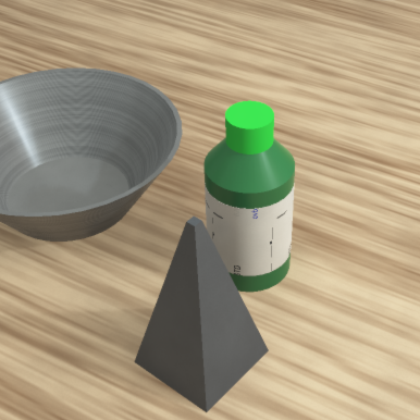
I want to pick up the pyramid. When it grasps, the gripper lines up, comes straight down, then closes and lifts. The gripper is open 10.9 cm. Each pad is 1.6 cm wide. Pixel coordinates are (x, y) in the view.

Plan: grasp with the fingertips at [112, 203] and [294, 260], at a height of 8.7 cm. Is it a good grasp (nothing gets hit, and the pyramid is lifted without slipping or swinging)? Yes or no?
No
